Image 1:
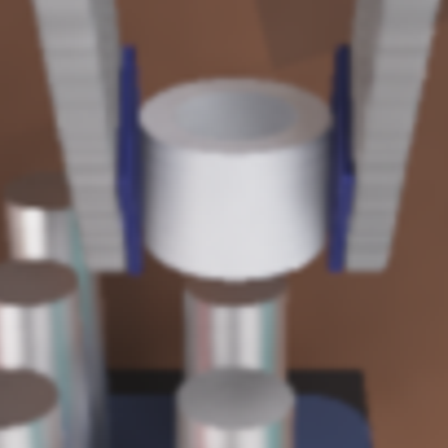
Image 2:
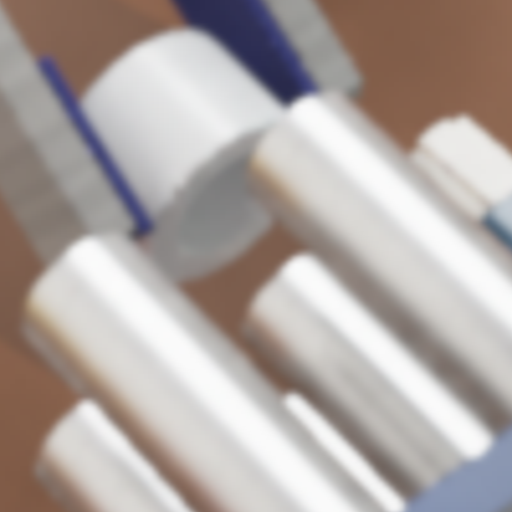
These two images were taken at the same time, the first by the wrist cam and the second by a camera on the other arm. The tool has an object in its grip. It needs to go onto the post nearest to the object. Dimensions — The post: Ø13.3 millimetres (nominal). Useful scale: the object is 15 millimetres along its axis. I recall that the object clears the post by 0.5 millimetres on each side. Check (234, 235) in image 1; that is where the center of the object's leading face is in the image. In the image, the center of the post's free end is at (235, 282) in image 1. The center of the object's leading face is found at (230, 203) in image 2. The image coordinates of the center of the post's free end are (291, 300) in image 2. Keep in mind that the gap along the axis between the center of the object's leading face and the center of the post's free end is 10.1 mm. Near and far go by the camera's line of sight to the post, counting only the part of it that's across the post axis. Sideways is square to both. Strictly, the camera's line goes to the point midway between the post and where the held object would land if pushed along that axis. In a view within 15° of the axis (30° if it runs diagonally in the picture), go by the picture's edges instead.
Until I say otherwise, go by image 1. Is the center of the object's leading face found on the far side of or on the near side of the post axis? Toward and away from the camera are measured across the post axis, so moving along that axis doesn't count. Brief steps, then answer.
Image 1: leading end at (234, 235), post at (235, 282)
Image 2: leading end at (230, 203), post at (291, 300)
Let g be the gap along the axis, d the offset away from image 1's camera, and s the offset to the right in image 1
s ≈ -0.1 mm
In image 1 it looks 5.7 mm out along the axis: 0.87 g + 0.49 d = 5.7
In image 2 it looks 11.7 mm out along the axis: 0.91 g - 0.38 d - 0.17 s = 11.7
Solving: g = 10.2 mm, d = -6.4 mm
=> near side
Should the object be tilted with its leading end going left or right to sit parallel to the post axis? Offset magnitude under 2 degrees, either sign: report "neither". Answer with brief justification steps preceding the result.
Leading end at (234, 235)
10 mm back along its center line: (235, 158)
If it were straight, that would be at (235, 158)
The difference has a component of 0.2 px right
At about 8.55 px/mm, that's 0.2 / 8.55 = 0.0 mm
Its back end leans asin(0.0 / 10) = 0° that way
=> neither
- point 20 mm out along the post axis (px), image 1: (235, 136)
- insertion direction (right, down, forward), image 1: [0.01, 0.82, 0.57]
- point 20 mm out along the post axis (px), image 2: (173, 181)
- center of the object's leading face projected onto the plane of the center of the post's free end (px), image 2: (292, 265)
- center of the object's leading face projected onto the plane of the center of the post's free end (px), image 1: (234, 307)
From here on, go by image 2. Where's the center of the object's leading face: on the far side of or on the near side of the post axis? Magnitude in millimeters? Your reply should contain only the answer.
5.9 mm to the near side
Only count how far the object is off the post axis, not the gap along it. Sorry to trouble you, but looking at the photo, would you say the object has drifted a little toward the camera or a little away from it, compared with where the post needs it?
toward
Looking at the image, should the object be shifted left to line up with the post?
Yes
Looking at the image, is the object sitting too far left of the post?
No
